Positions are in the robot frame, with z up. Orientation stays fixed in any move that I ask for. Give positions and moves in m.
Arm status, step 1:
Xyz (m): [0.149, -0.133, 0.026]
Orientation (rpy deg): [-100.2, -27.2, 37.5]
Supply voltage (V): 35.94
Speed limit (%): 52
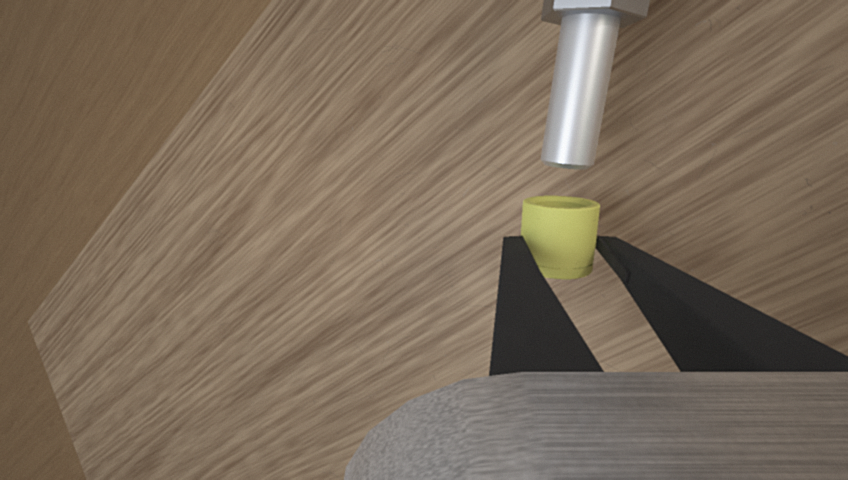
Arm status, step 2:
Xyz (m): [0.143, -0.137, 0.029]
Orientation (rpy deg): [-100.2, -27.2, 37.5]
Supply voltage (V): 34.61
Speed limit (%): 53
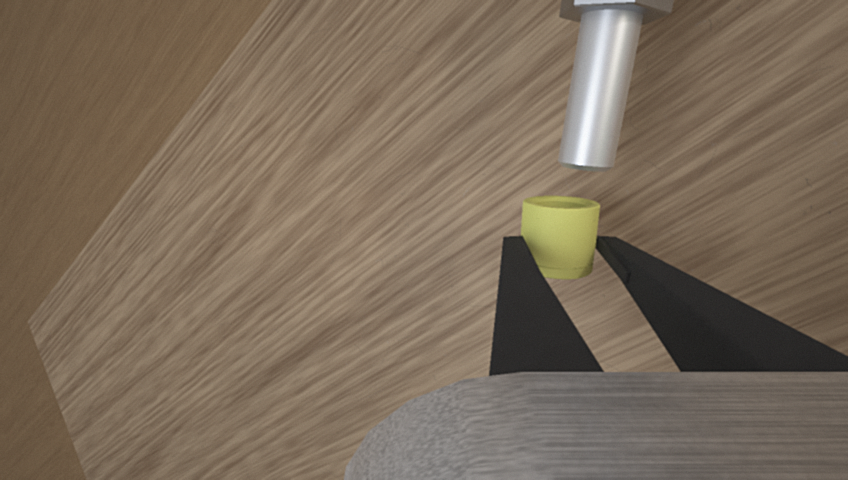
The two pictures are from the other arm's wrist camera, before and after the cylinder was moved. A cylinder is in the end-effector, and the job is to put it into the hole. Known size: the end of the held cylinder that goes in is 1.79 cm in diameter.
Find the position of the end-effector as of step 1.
[0.149, -0.133, 0.026]
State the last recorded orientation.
[-100.2, -27.2, 37.5]
